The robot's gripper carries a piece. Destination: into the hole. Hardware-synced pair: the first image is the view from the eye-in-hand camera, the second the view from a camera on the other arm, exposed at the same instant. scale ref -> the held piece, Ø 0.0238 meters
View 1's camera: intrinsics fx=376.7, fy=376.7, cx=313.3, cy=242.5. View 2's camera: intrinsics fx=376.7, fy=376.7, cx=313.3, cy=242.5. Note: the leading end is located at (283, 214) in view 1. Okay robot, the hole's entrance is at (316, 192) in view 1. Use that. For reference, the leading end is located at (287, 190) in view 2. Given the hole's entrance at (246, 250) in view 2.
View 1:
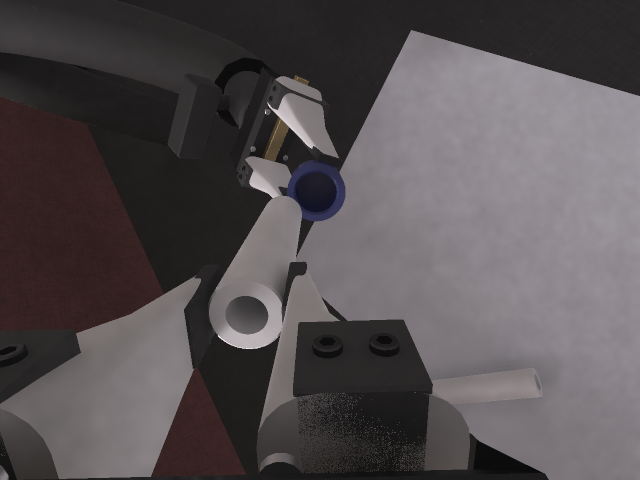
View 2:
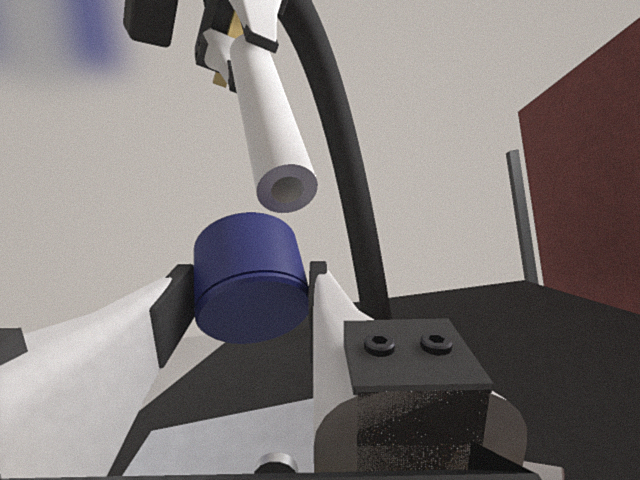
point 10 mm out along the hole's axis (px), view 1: (316, 195)
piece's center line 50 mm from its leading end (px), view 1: (274, 237)
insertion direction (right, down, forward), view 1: [0.00, -0.30, 0.95]
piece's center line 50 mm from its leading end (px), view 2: (268, 122)
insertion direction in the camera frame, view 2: [0.22, 0.72, -0.65]
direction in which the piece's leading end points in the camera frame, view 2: [0.22, 0.72, -0.65]
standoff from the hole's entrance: 0.0139 m
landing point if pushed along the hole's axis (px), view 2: (294, 214)
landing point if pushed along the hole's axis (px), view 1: (284, 209)
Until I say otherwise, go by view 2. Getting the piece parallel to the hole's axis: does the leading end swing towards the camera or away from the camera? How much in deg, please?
0.0°
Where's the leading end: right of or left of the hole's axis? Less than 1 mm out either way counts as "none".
right
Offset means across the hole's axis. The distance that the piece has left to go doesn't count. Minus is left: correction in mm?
-19.7 mm
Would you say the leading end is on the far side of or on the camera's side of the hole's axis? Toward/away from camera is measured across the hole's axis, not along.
camera's side
